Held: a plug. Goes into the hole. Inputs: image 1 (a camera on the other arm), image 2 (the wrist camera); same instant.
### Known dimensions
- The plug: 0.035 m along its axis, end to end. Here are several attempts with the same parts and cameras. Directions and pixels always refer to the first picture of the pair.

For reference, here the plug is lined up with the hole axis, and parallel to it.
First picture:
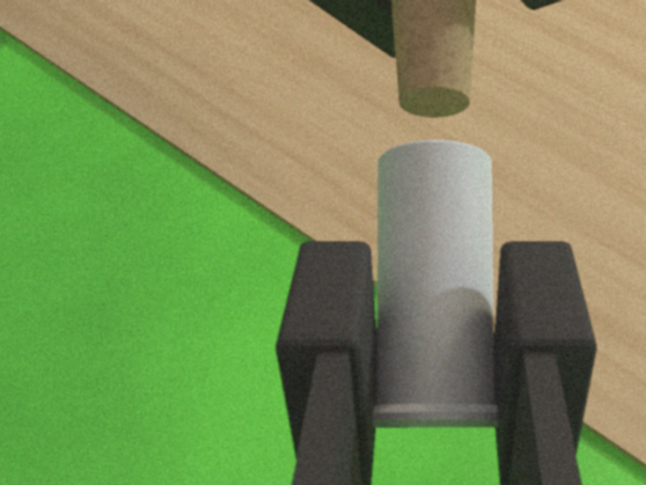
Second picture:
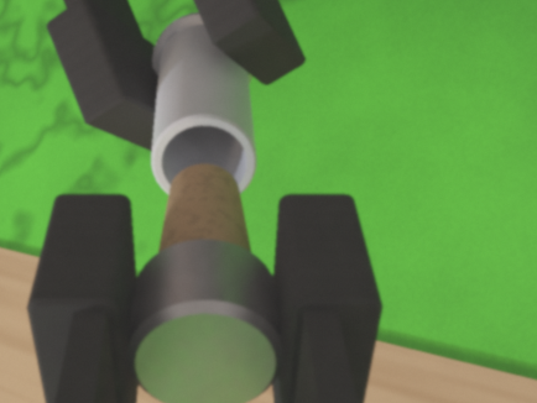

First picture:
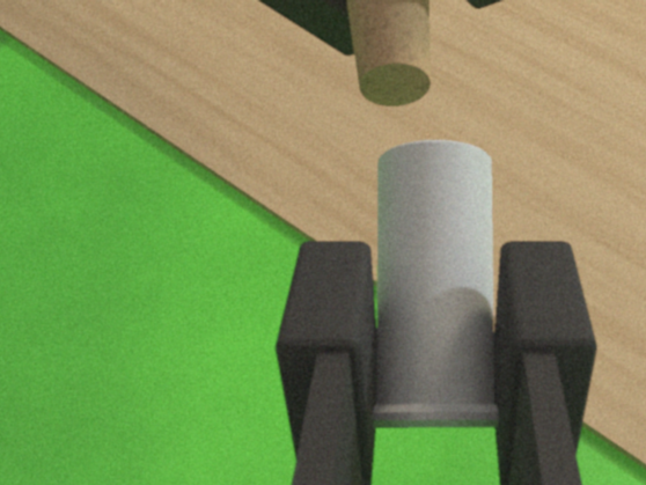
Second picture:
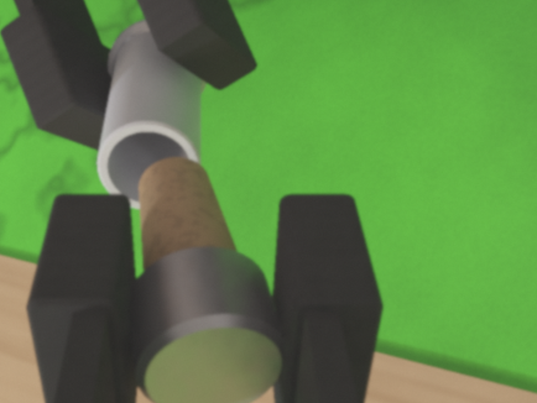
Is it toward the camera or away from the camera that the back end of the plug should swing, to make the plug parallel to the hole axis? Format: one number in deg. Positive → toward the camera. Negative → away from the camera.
+9

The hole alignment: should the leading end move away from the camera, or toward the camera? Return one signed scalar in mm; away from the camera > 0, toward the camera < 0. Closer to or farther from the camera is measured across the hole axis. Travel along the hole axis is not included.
+0.6

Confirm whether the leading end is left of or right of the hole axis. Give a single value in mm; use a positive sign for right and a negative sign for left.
-5.7

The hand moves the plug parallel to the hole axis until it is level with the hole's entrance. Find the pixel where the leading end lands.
(394, 159)

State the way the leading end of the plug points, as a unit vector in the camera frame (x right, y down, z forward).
[0.08, 0.96, -0.26]

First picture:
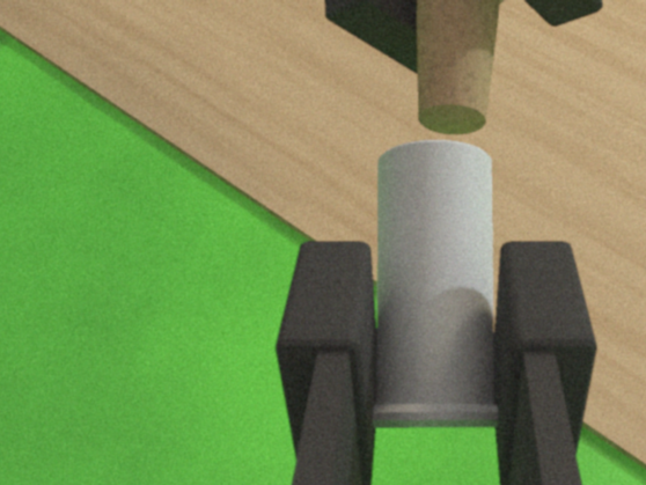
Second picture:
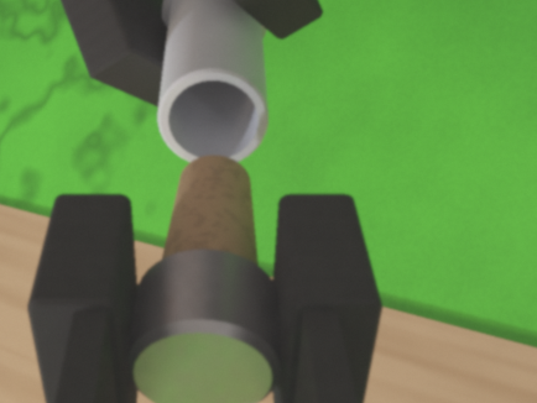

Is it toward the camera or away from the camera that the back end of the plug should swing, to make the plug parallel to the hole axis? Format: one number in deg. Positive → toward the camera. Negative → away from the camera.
+2

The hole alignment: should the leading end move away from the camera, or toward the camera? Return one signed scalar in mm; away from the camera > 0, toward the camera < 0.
-4.8

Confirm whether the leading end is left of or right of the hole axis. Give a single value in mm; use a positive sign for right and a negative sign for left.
+2.6

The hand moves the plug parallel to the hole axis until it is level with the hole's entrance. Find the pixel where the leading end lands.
(452, 172)

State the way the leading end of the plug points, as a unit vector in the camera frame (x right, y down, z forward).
[-0.06, 0.99, -0.15]

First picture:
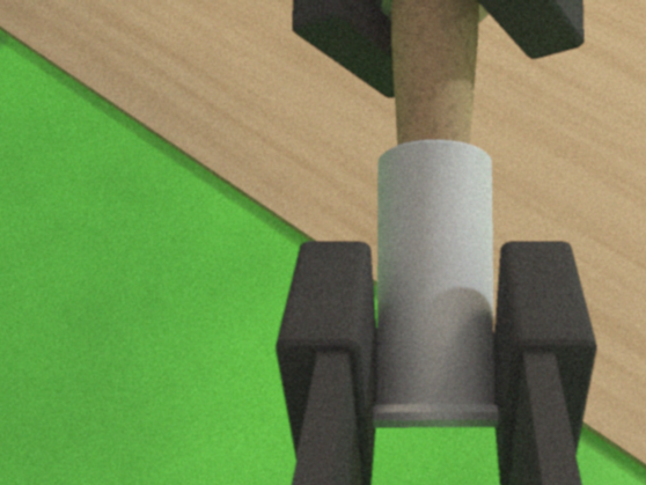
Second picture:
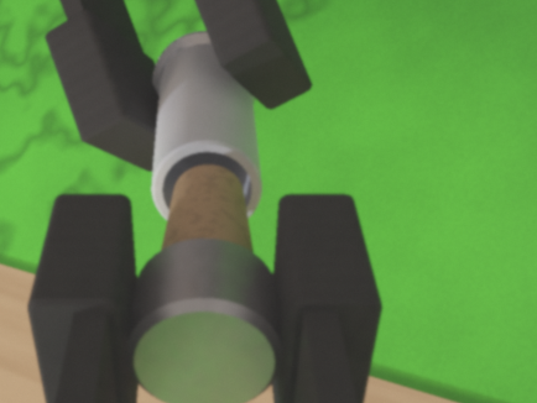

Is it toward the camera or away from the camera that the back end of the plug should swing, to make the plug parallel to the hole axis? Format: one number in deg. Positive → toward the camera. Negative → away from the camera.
-1

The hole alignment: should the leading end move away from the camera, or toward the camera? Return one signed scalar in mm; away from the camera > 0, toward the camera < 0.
-0.2

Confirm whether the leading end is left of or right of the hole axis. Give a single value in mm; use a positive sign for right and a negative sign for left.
-0.2

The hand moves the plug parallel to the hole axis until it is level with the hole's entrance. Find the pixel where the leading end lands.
(433, 161)

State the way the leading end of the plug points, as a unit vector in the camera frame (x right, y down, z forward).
[-0.02, 1.00, -0.10]

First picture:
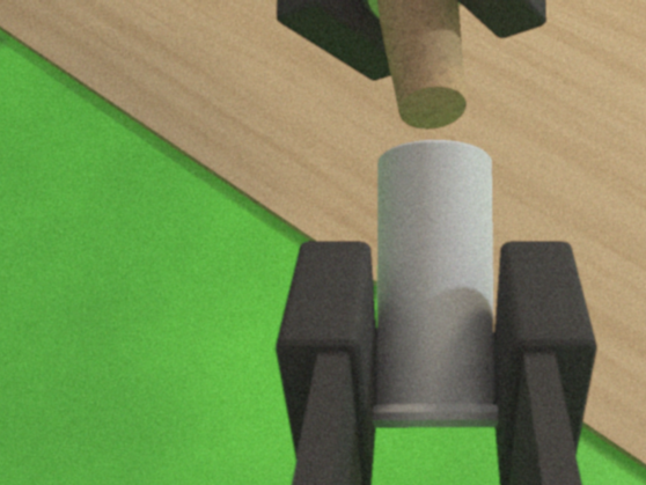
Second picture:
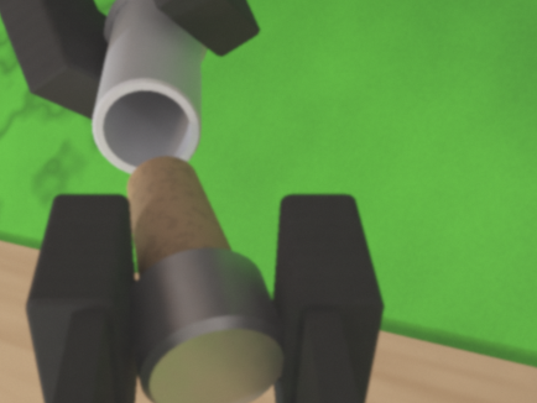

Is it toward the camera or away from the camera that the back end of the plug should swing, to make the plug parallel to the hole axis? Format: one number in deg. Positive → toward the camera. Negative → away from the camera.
+12

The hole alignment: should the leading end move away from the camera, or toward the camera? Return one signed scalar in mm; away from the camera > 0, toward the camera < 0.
-4.3

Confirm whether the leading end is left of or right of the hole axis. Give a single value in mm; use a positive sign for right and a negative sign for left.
-0.3

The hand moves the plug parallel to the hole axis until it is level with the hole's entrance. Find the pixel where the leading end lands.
(432, 171)

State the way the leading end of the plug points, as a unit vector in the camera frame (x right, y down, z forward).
[0.12, 0.94, -0.32]

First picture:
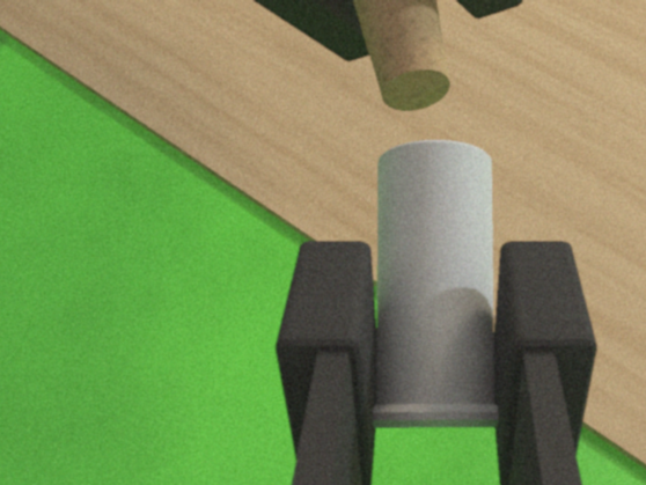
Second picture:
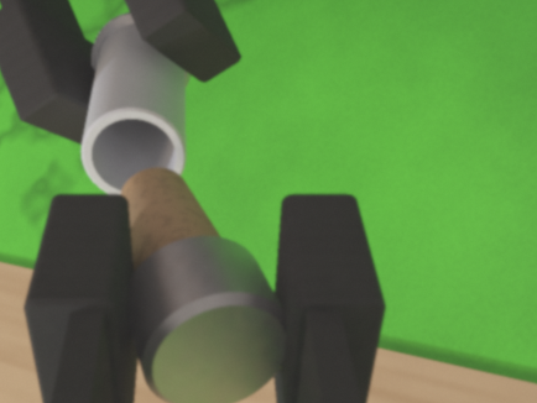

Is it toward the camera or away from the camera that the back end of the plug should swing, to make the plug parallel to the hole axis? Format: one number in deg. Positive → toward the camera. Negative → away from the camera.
+8

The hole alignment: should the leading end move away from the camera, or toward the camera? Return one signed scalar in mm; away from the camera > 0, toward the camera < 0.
-2.2

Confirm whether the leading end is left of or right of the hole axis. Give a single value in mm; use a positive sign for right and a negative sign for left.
-2.7

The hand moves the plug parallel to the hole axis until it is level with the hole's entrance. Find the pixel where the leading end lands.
(416, 166)

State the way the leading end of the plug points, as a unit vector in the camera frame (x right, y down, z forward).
[0.20, 0.95, -0.24]
